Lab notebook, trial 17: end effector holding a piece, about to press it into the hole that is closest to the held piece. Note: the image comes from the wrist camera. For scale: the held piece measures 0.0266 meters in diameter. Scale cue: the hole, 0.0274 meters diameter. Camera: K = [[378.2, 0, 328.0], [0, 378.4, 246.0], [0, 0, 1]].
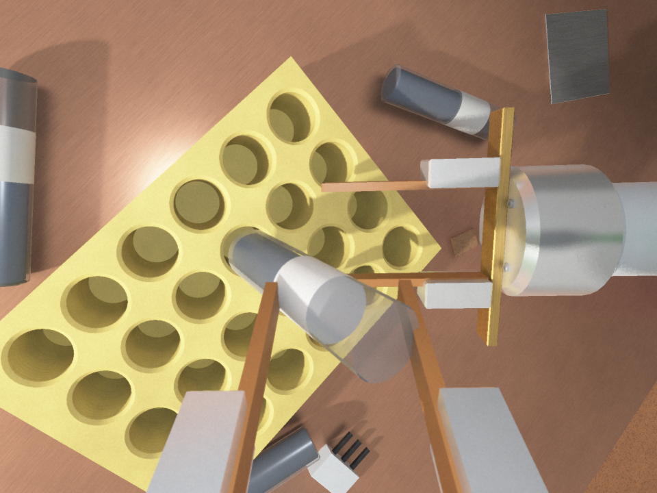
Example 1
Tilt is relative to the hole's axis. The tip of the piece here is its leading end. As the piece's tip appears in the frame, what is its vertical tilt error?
Tip tilted up
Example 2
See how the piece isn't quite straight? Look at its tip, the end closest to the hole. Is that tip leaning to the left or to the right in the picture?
Left
